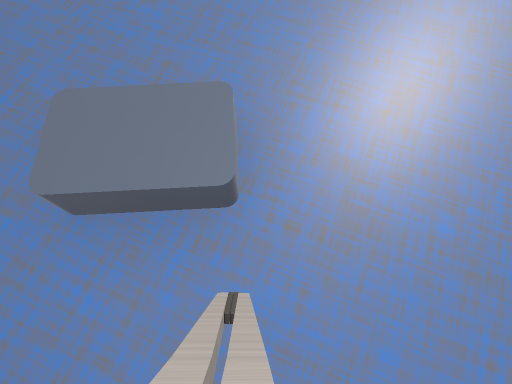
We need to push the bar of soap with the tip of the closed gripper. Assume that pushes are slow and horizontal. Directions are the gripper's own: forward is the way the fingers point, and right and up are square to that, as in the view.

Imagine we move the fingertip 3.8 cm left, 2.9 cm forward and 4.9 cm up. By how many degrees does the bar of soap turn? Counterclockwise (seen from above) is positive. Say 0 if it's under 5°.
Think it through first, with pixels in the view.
The push goes from (233, 297) to (152, 162).
In the view, it goes mostly up.
The center of mass is at (147, 148). Projected to the push's height, it's at (143, 142).
The push's line passes through the center of mass.
Pushing up, through the center of mass, slides it with almost no turn.
Answer: 0
